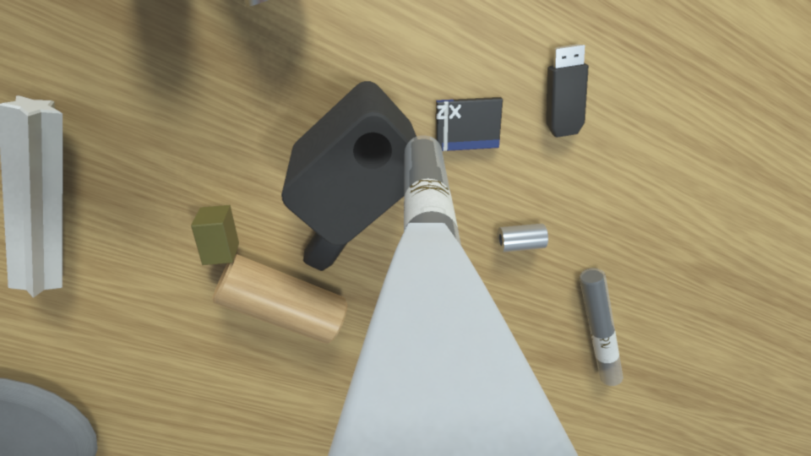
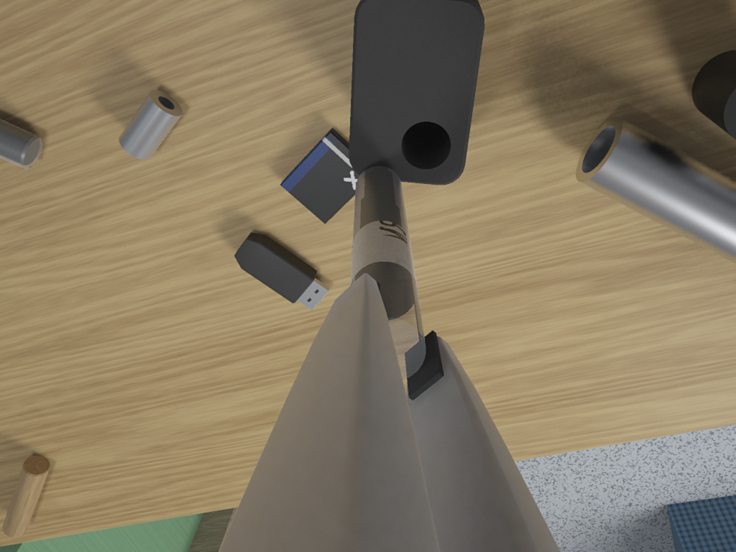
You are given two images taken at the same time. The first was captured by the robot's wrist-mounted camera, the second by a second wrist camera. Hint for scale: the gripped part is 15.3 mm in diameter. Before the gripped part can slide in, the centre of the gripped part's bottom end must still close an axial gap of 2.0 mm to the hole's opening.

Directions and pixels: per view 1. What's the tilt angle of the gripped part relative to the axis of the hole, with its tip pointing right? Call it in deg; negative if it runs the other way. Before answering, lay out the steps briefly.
Tip at (423, 152)
50 mm back along its center line: (428, 203)
If it were straight, that would be at (445, 208)
The difference has a component of 15.5 px left
At about 3.12 px/mm, that's 15.5 / 3.12 = 5.0 mm
Its back end leans asin(5.0 / 50) = 6° that way, so its tip points right
So: 6

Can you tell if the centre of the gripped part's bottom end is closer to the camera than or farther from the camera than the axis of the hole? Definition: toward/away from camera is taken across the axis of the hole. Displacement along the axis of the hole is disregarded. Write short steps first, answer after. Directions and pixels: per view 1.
View 1: tip at (423, 152), hole at (372, 150)
View 2: tip at (378, 187), hole at (426, 145)
Let g be the gap along the axis, d the offset away from view 1's camera, and s the offset to the right in view 1
s ≈ 19.6 mm
In view 1 it looks 3.8 mm out along the axis: 0.36 g + 0.93 d - 0.12 s = 3.8
In view 2 it looks 14.5 mm out along the axis: 0.31 g - 0.44 d + 0.84 s = 14.5
Solving: g = 2.0 mm, d = 5.9 mm
So: farther

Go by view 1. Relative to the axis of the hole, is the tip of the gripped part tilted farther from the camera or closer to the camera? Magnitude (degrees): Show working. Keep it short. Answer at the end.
If it were straight, the gripped part would be seen about 23° from end-on
It's seen about 19° from end-on
Its back end leans 23 - 19 = 4° closer to the camera, so its tip points farther from the camera
So: farther, 4°
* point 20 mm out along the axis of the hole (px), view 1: (375, 170)
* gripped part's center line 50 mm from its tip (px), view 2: (381, 251)
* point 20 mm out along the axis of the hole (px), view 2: (424, 167)
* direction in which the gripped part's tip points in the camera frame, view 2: [0.00, -0.46, 0.89]
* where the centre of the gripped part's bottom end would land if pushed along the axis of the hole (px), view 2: (379, 185)
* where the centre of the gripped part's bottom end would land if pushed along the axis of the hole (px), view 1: (422, 151)
